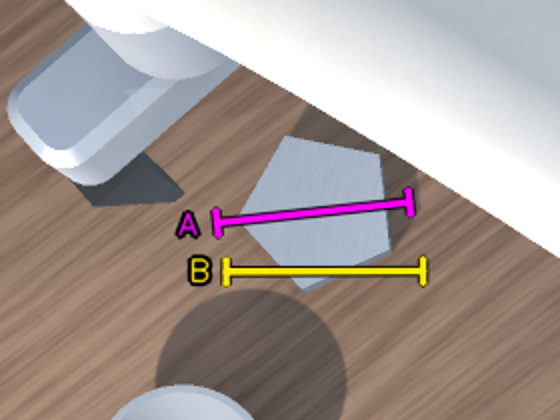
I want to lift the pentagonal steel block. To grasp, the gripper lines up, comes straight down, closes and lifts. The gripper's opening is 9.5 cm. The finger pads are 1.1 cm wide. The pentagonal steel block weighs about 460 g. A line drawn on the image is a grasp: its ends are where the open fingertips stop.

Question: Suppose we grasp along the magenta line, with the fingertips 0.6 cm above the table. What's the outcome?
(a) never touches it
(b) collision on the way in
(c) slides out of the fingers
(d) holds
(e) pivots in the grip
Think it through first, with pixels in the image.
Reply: Open fingertips: (217, 222) and (409, 202)
Way in: clear.
The fingers overlap it by 1.0 cm from their tips.
Width at the pads: 7.1 cm
Once gripped, the pads press on it head-on.
Weight: about 460 g
Center of mass: (320, 212), 0.4 cm horizontally from the middle of where it's gripped
The pads can hold that.
Answer: d
